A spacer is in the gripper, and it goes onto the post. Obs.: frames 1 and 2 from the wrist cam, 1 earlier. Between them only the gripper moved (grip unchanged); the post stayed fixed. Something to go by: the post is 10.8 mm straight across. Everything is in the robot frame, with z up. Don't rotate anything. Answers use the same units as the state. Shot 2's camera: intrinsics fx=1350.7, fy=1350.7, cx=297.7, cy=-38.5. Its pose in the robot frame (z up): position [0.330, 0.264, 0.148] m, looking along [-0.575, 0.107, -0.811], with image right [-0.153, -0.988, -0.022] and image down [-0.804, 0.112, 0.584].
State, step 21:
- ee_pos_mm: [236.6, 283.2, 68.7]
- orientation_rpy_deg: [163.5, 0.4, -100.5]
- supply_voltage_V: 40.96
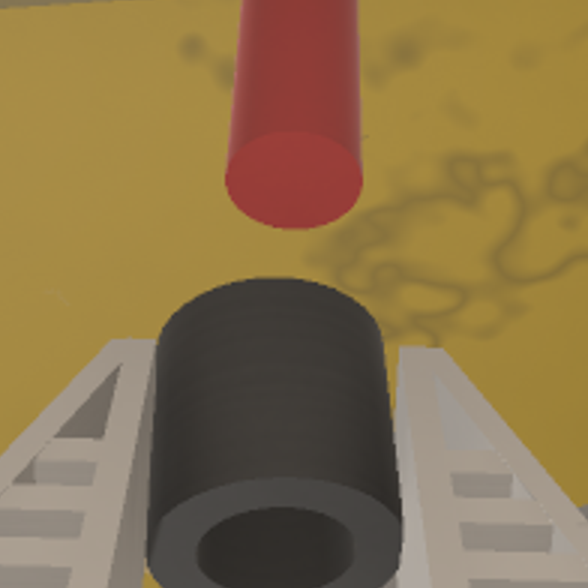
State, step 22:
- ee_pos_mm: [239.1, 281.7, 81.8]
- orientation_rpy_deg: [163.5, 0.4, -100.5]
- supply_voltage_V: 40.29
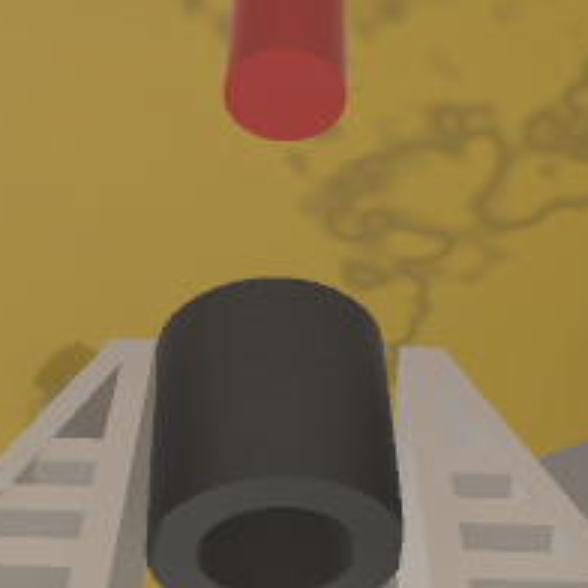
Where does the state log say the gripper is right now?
[239.1, 281.7, 81.8]
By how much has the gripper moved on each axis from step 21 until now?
[2.5, -1.5, 13.1]
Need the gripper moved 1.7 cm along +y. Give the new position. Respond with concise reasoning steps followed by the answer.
Now at [239.1, 281.7, 81.8]
Move by [0.0, 17.0, 0.0]
x: 239.1 + 0.0 = 239.1
y: 281.7 + 17.0 = 298.7
z: 81.8 + 0.0 = 81.8
Answer: [239.1, 298.7, 81.8]
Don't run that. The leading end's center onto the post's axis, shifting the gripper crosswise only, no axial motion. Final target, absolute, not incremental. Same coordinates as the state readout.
[252.5, 278.8, 81.8]
